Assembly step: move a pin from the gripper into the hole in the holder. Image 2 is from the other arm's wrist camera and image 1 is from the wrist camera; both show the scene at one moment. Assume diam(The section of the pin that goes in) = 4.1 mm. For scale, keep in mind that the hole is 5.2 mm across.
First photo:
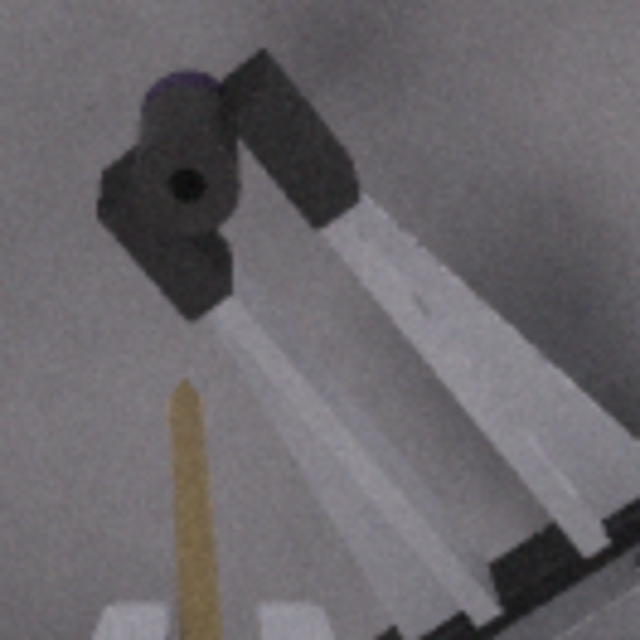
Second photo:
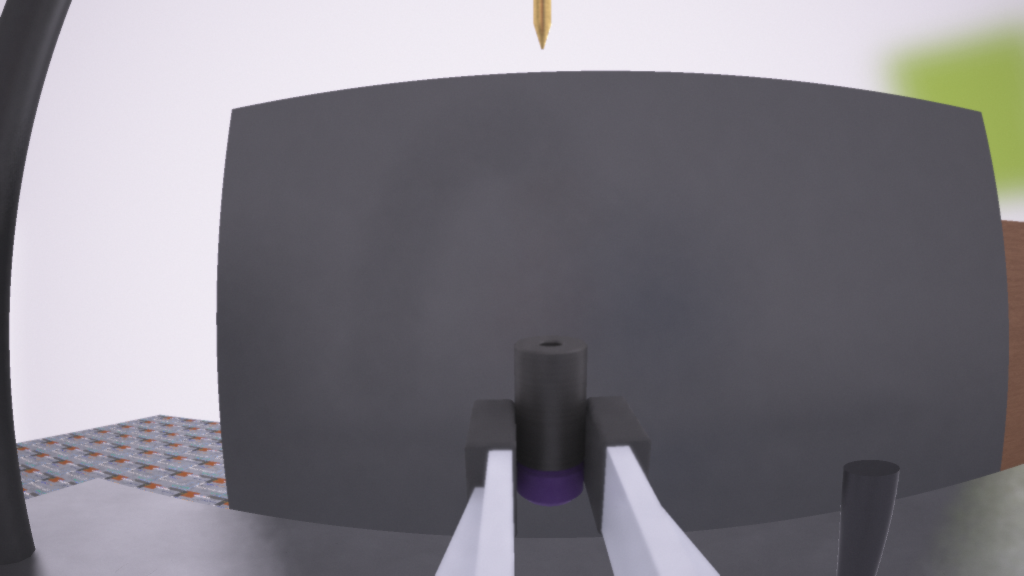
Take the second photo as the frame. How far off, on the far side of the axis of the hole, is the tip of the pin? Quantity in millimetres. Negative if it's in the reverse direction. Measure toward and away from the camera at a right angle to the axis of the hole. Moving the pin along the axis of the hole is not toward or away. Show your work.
The second photo: tip at (542, 49), hole at (550, 343)
The first photo: tip at (184, 380), hole at (187, 186)
Let g be the gap along the axis, d the offset away from the second photo's camera, and s the offset to the right in the second photo
s ≈ -0.9 mm
In the second photo it looks 61.8 mm out along the axis: 0.97 g + 0.23 d = 61.8
In the first photo it looks 22.2 mm out along the axis: 0.32 g - 0.77 d - 0.54 s = 22.2
Solving: g = 64.1 mm, d = -1.6 mm
Answer: -1.6
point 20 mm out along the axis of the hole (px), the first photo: (186, 234)
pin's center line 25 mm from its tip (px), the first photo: (191, 489)
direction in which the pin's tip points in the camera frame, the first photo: [-0.05, -0.43, 0.90]
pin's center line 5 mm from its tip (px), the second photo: (542, 28)
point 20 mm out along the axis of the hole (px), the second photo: (550, 251)
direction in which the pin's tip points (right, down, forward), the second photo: [0.00, 0.98, 0.18]
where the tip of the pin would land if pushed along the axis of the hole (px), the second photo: (546, 344)
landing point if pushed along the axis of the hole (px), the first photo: (186, 196)
